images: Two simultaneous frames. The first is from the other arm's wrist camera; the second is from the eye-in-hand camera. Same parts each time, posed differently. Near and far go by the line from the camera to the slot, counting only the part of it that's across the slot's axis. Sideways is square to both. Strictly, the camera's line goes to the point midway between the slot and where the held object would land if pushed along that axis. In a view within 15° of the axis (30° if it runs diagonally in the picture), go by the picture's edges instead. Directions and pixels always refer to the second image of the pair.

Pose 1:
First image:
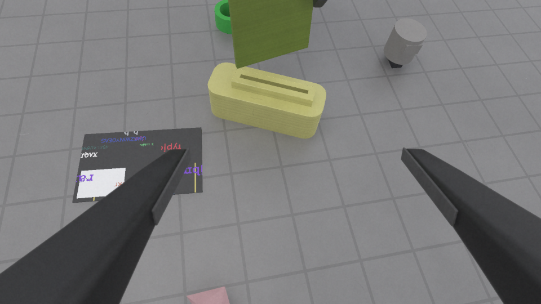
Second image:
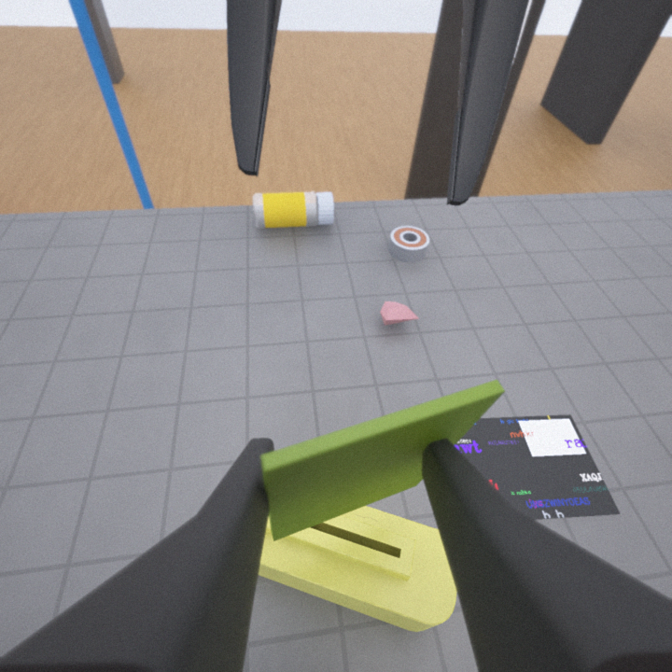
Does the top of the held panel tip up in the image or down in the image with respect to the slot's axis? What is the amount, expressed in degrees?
Down, 4 degrees
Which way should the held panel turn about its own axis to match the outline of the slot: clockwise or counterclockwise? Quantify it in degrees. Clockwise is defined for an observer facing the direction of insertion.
Clockwise, 38 degrees
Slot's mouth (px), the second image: (334, 531)
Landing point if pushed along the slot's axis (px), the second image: (342, 530)
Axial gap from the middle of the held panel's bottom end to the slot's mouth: 26.7 mm

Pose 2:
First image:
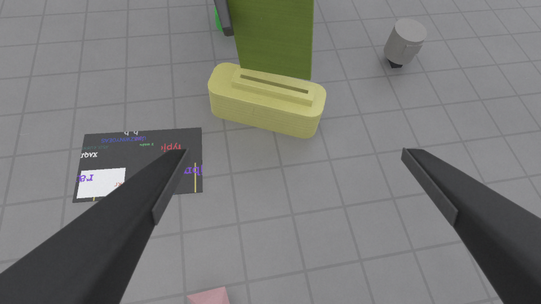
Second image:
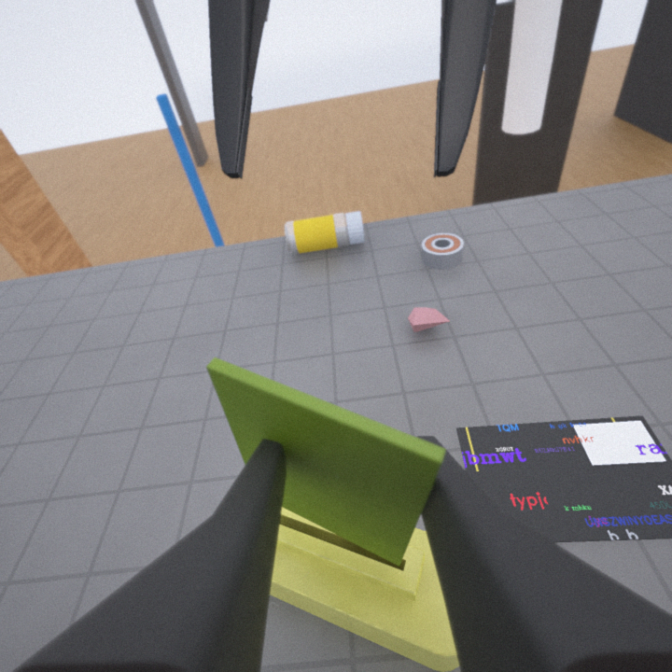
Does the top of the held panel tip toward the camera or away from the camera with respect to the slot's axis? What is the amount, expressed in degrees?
Toward, 7 degrees
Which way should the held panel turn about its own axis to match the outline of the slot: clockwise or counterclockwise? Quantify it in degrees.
Counterclockwise, 4 degrees
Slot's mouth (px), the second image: (331, 538)
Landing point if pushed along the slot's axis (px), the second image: (331, 537)
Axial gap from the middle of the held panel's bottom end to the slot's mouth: 11.7 mm

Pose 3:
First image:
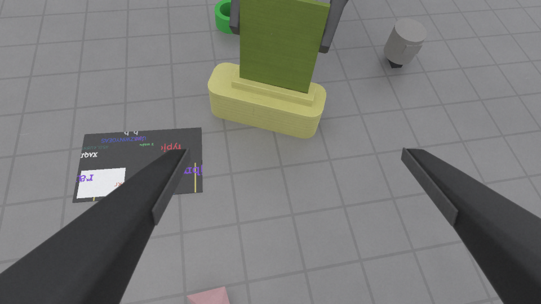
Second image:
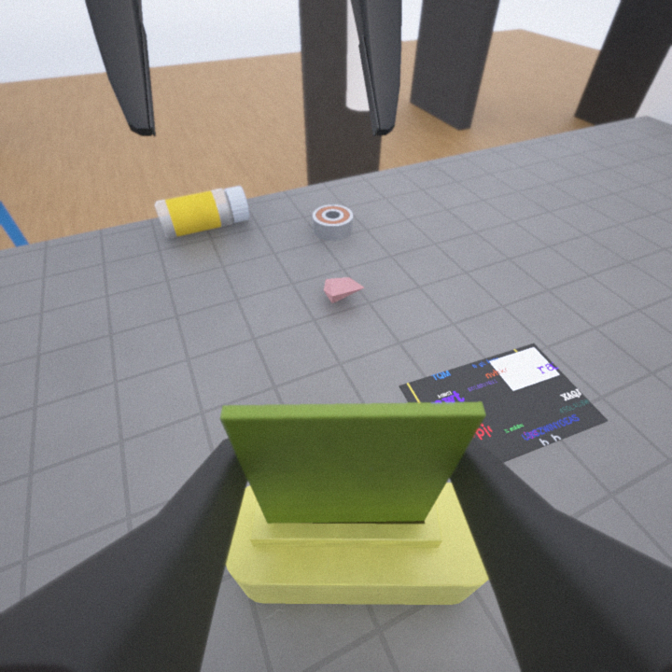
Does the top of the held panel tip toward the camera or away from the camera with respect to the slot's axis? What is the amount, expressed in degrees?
Toward, 3 degrees
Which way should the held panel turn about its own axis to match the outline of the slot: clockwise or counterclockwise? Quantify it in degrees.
Clockwise, 1 degree
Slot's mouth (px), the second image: (345, 518)
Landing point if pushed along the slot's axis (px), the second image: (345, 517)
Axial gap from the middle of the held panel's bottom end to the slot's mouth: 0.3 mm
